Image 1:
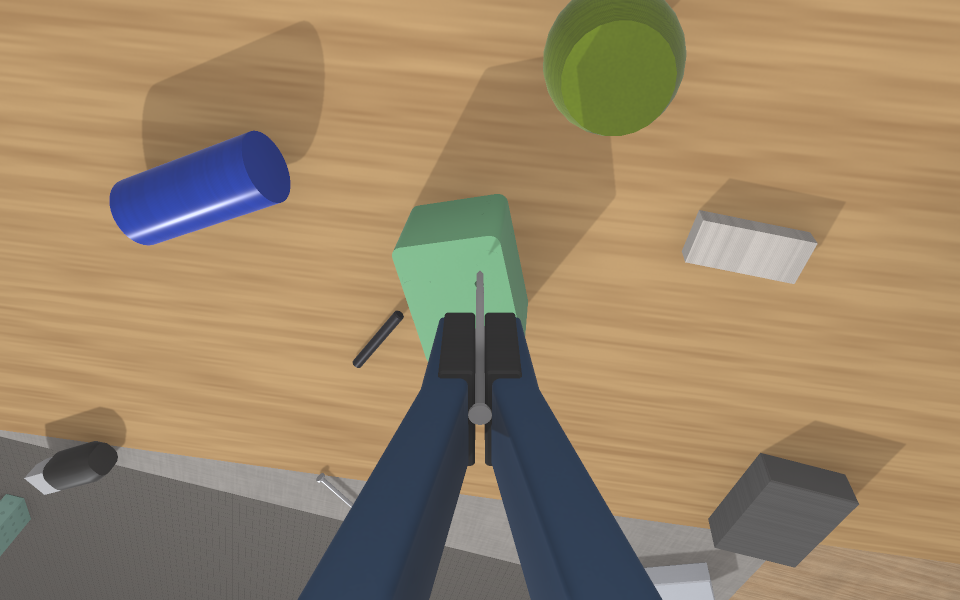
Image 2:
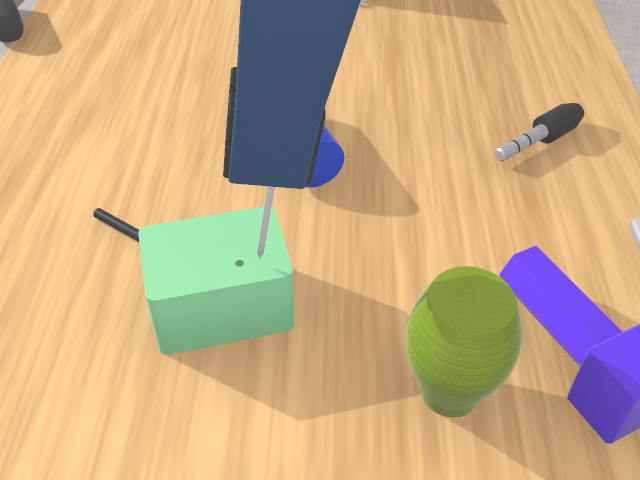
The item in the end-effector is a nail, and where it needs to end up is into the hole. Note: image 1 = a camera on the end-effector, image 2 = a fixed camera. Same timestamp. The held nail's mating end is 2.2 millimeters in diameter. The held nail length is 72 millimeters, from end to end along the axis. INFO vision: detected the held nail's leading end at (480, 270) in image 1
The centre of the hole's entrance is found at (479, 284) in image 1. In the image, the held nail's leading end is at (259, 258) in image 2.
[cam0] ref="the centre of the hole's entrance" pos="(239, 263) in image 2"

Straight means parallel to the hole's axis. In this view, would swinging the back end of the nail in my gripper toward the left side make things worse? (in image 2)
No

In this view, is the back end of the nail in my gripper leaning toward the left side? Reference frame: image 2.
No

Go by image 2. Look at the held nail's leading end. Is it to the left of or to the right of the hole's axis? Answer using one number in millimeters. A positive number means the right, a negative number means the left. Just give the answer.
6.7

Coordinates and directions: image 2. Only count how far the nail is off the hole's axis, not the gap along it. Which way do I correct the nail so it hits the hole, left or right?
left

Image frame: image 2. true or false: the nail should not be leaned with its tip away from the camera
true

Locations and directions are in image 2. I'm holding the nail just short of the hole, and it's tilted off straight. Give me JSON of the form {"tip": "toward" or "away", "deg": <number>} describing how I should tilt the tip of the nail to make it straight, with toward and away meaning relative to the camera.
{"tip": "toward", "deg": 7}

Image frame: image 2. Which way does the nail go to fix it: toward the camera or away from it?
Away from the camera, 1.2 mm.

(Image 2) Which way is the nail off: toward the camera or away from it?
Toward the camera, 1.2 mm.
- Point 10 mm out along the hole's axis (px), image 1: (475, 302)
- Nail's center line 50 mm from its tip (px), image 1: (480, 357)
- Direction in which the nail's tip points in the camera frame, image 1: [0.00, -0.45, 0.89]
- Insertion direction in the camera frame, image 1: [0.11, -0.57, 0.81]
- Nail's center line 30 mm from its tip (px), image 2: (268, 198)
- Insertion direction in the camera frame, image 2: [-0.01, 0.70, 0.71]
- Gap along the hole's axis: 2.7 mm
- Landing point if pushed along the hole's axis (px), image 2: (259, 264)
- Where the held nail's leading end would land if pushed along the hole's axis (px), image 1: (480, 266)
